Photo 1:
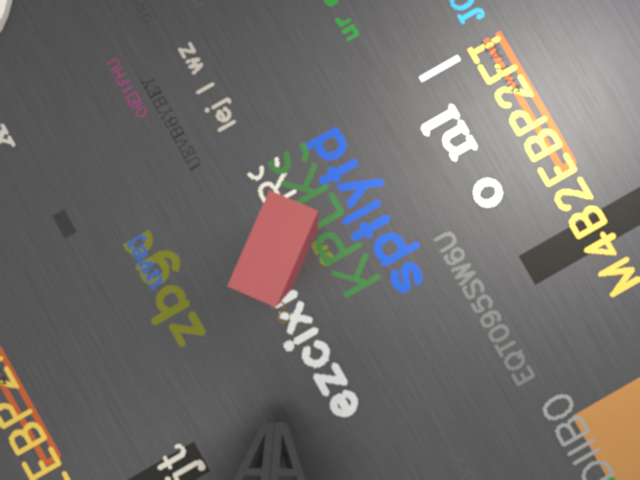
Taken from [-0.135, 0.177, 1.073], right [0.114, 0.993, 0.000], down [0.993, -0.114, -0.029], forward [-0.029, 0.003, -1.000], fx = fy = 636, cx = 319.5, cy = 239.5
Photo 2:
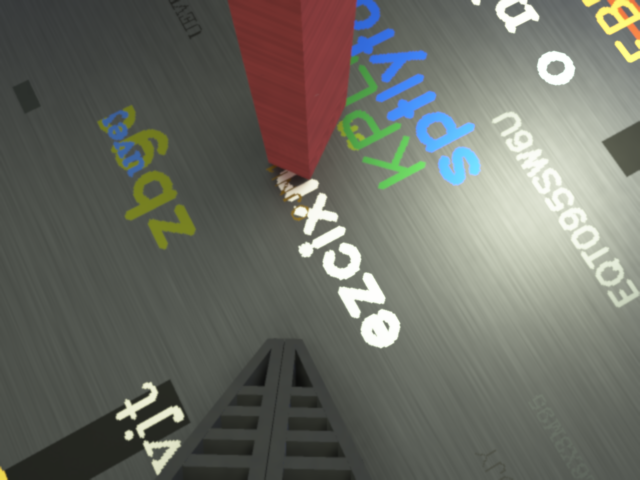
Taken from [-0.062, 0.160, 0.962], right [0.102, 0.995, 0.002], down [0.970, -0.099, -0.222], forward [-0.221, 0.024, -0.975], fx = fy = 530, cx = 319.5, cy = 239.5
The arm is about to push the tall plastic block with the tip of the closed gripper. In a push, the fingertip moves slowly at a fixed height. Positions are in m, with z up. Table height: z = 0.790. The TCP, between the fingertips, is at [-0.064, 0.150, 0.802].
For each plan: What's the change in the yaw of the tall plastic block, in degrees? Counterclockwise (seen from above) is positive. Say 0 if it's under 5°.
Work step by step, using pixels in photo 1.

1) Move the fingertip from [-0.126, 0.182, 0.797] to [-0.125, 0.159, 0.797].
Center of mass: [282, 250]
Path: [333, 279] to [280, 286]
Looking along the push, its line passes 0.014 m left of the center of mass.
Pushing on the left turns it clockwise.
Answer: -34
